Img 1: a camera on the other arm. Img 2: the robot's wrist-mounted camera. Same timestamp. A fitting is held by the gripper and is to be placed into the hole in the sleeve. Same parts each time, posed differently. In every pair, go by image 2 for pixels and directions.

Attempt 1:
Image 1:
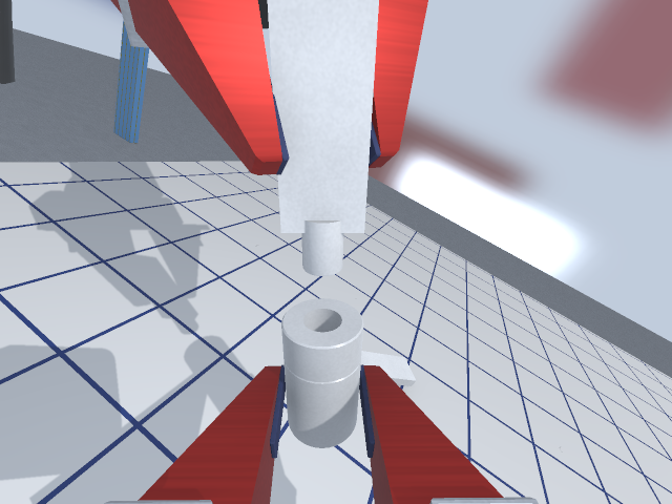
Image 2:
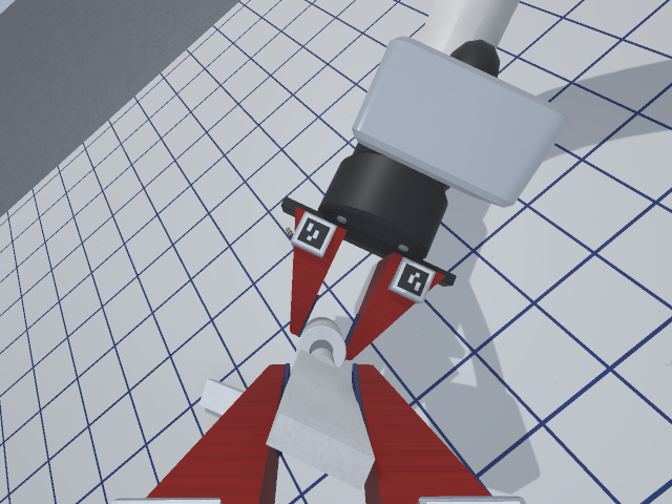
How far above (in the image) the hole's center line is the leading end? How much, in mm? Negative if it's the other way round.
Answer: 0

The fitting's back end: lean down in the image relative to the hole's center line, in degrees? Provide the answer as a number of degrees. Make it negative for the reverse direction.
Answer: 0.0

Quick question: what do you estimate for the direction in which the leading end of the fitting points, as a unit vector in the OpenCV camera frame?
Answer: [-0.02, 0.09, 1.00]

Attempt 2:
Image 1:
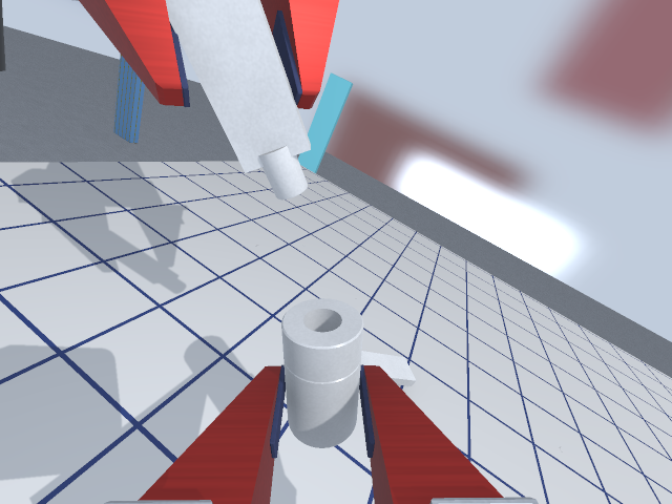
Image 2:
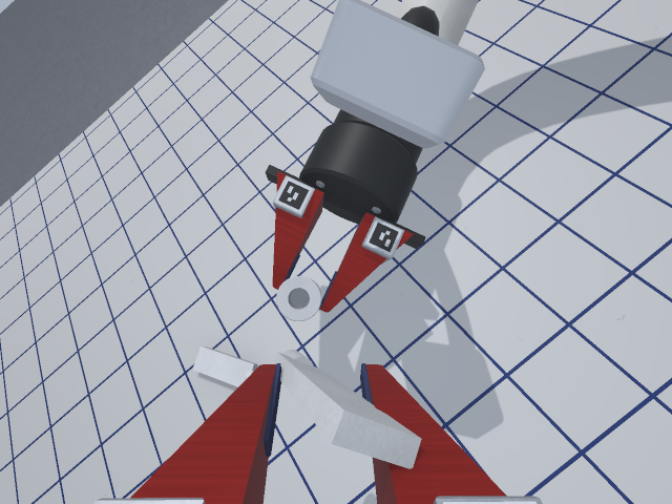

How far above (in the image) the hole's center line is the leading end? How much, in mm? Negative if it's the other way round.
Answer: -23

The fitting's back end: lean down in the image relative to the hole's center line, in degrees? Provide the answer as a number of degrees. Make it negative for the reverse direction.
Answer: -0.6

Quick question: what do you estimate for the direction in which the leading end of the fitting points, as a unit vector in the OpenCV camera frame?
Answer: [-0.38, 0.09, 0.92]

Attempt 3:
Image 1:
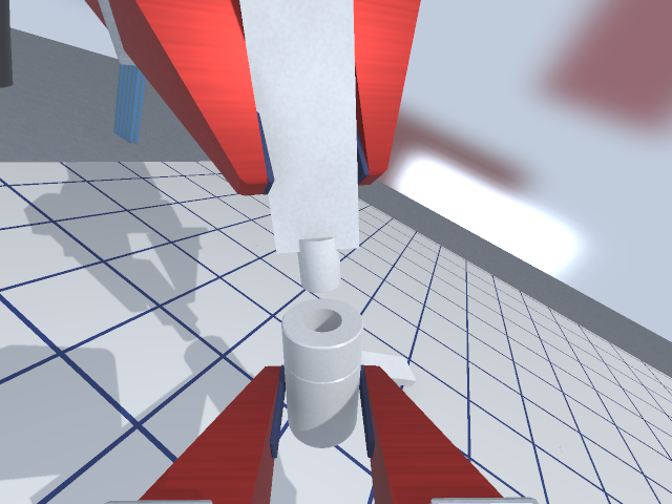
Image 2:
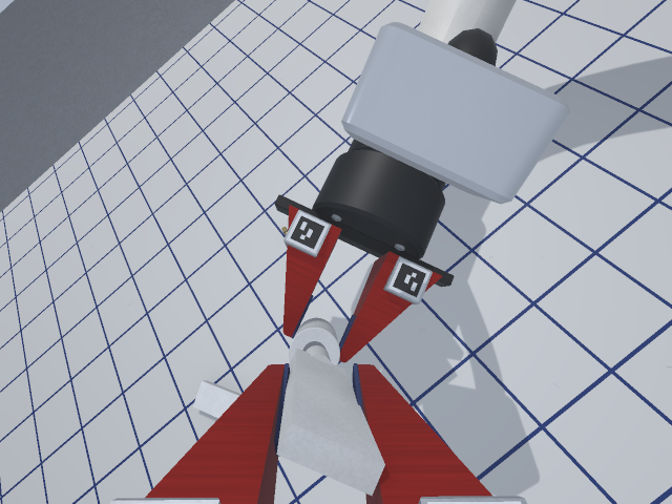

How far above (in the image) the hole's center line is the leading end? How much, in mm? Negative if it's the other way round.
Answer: 1

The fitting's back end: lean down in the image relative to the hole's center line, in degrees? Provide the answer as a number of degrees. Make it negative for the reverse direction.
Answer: 2.3

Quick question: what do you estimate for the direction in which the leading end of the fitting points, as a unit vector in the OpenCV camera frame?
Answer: [-0.08, 0.05, 1.00]
